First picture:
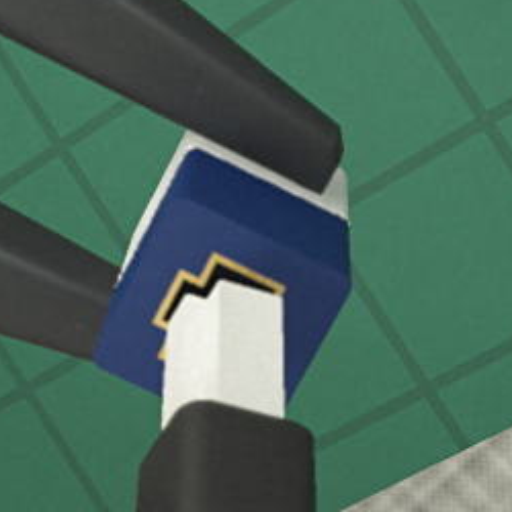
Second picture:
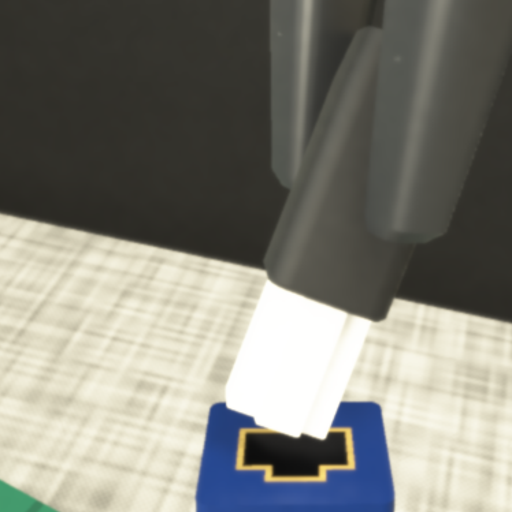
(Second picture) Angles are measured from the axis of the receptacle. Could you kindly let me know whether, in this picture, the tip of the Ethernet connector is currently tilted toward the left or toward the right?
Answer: The tip is tilted toward the left.
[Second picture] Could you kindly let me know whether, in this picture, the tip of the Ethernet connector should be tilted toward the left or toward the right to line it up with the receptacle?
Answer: The tip should be tilted toward the right.
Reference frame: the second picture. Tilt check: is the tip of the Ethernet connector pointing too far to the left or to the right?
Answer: left
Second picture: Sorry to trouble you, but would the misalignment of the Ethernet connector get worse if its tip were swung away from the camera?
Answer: No
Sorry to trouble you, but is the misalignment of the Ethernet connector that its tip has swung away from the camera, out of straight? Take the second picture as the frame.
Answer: No
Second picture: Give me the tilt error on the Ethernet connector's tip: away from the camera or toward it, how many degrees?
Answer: Toward the camera, 14°
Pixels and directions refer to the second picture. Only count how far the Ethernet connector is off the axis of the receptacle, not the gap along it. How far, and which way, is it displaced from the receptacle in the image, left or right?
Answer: 2.5 mm left
